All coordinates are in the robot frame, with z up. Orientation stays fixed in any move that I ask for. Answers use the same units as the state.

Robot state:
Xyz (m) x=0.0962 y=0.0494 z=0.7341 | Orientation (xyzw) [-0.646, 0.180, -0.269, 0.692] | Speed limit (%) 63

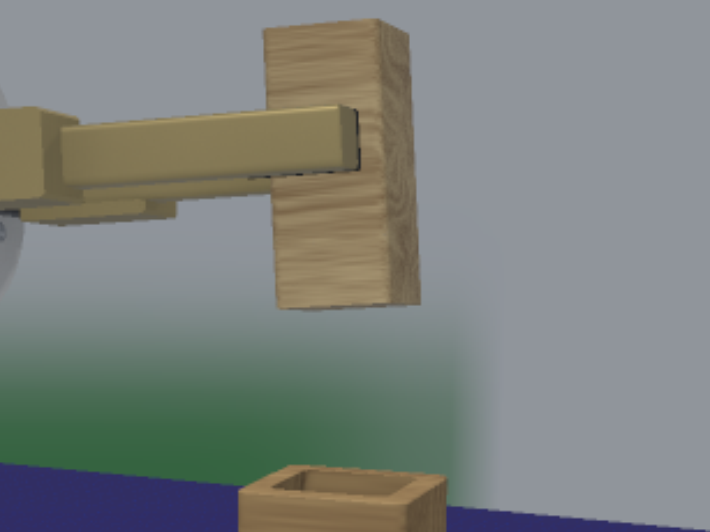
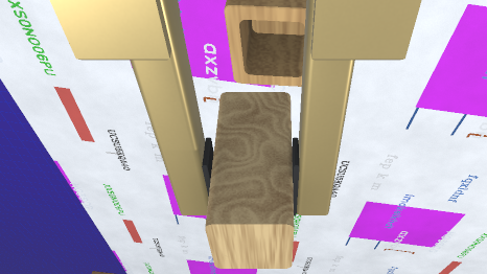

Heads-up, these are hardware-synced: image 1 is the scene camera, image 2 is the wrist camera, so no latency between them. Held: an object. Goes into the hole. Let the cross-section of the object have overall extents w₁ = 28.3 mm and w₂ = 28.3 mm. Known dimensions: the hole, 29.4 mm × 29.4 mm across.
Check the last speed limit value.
63%

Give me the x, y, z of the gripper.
x=0.0962 y=0.0494 z=0.7341

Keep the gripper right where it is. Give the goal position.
x=0.0962 y=0.0494 z=0.7341
